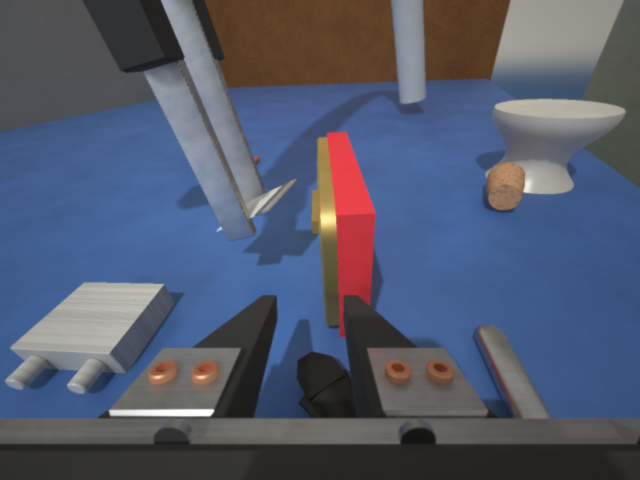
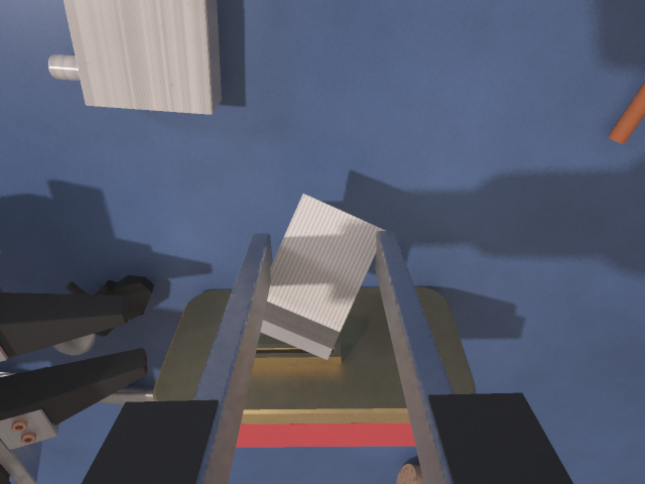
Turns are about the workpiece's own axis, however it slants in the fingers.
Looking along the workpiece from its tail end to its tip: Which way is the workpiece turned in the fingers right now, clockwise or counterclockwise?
Counterclockwise

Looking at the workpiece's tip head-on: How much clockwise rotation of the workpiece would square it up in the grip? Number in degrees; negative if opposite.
-4.8

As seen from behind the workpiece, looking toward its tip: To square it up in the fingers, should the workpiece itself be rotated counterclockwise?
No
